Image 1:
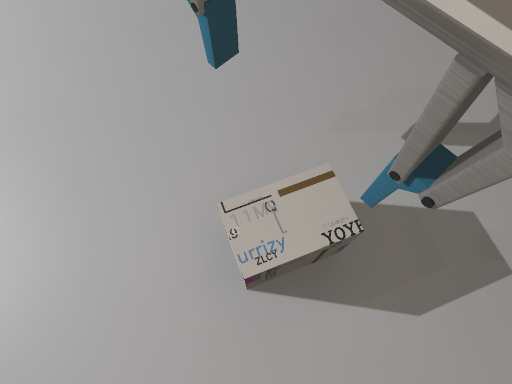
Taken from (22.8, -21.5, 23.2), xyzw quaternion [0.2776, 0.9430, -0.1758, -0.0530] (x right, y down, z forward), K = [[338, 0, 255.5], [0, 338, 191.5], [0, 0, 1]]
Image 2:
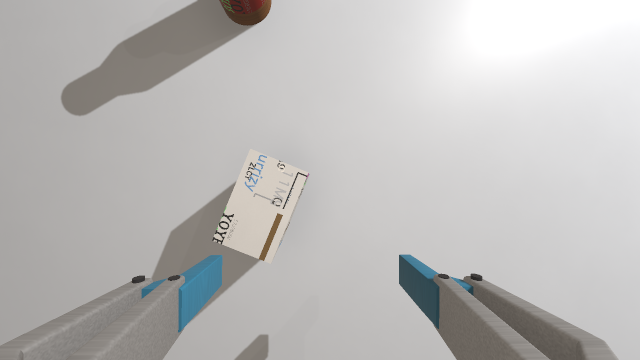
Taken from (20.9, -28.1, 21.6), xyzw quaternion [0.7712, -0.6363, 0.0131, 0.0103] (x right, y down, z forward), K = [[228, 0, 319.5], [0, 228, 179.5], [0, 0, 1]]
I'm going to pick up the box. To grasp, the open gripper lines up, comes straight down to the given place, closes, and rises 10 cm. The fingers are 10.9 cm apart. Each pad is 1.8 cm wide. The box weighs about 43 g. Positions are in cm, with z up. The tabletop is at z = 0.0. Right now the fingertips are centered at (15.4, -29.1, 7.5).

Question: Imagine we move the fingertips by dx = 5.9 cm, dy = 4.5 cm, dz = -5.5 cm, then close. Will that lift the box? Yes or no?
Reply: Yes

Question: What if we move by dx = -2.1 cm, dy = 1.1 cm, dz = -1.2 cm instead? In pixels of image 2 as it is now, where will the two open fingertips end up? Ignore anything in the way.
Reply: (205, 291) and (370, 290)
